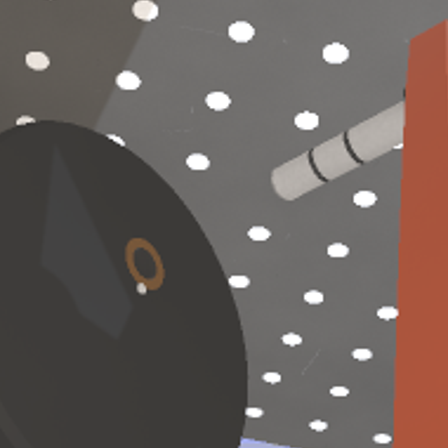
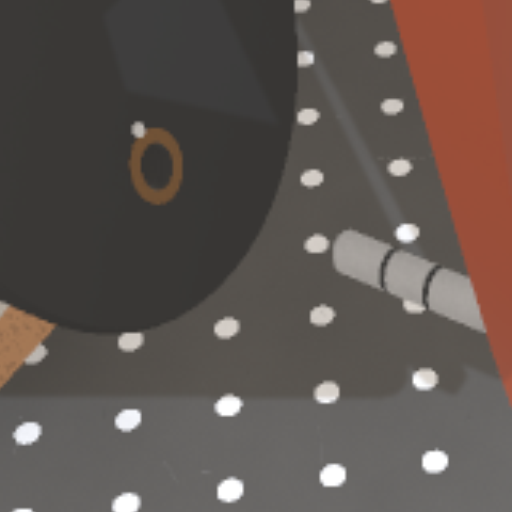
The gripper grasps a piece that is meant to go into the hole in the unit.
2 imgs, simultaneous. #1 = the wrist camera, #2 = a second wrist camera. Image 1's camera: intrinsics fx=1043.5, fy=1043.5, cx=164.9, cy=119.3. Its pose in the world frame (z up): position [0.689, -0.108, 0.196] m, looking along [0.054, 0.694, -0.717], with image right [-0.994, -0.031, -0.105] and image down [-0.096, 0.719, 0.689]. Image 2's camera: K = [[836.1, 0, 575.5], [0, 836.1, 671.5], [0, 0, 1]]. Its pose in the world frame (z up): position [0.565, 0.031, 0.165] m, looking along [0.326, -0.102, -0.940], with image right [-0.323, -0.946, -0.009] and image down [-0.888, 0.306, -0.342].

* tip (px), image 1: (278, 186)
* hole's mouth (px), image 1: (144, 263)
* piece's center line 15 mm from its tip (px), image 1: (346, 151)
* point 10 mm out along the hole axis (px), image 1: (182, 244)
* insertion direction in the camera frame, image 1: [-0.73, 0.43, 0.52]
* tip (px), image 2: (340, 249)
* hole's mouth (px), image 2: (157, 166)
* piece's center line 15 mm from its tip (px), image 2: (424, 284)
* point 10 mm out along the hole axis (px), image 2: (208, 187)
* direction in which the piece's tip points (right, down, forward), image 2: [-0.89, -0.43, 0.15]
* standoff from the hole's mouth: 33.6 mm
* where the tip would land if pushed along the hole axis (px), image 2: (164, 178)
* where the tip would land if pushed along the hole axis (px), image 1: (145, 254)
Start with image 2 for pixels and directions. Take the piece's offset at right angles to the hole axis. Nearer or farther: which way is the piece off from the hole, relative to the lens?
Farther
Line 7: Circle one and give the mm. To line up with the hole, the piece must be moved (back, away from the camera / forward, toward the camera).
Forward, toward the camera, 1.9 mm
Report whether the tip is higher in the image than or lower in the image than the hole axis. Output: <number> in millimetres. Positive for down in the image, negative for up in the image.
+1.3
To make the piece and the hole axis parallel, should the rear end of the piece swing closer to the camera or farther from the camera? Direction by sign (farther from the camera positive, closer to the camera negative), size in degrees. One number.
-1
